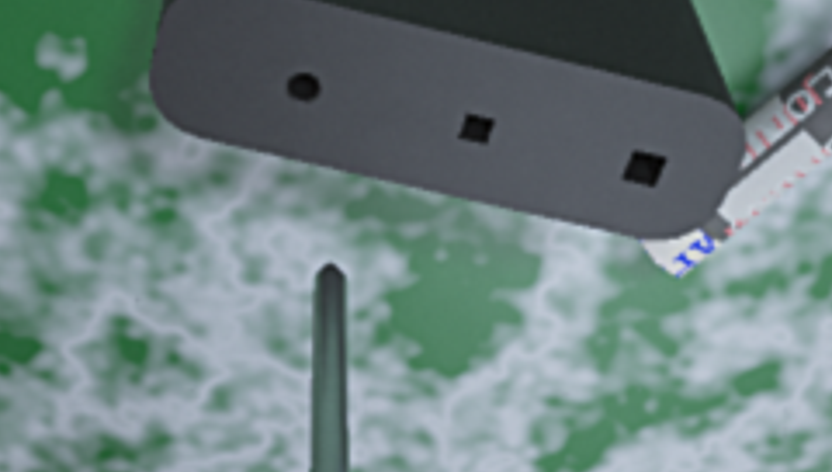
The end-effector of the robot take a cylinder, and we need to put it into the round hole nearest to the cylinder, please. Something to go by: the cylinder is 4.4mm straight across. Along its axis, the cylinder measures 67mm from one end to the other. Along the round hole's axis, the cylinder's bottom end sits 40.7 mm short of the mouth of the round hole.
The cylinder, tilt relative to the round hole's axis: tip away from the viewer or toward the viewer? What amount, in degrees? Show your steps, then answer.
Tip at [330, 269]
30 mm back along its center line: [329, 421]
If it were straight, that would be at [331, 424]
The difference has a component of 2.7 px toward the viewer
At about 6.73 px/mm, that's 2.7 / 6.73 = 0.4 mm
Its rear end leans asin(0.4 / 30) = 1° that way, so its tip points away from the viewer
Final answer: Away, 1°
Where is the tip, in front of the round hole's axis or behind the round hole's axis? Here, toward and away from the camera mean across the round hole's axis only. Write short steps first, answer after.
Tip at [330, 269], round hole at [303, 88]
Gap along the axis ≈ 40.7 mm
Pushed straight in, it lands at [329, 108]
Its miss has a component of 20.5 px away from the viewer
Scale that way ≈ 5.9 px/mm
Offset = 20.5 / 5.9 = 3.5 mm
Final answer: Behind
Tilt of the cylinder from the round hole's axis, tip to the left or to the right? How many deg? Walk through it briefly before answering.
Tip at [330, 269]
30 mm back along its center line: [329, 421]
If it were straight, that would be at [331, 424]
The difference has a component of 1.8 px to the left
At about 8.85 px/mm, that's 1.8 / 8.85 = 0.2 mm
Its rear end leans asin(0.2 / 30) = 0° that way
Final answer: 0°
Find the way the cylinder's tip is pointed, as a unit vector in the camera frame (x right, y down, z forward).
[0.01, -0.56, 0.83]
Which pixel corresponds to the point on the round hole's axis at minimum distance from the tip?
[300, 246]
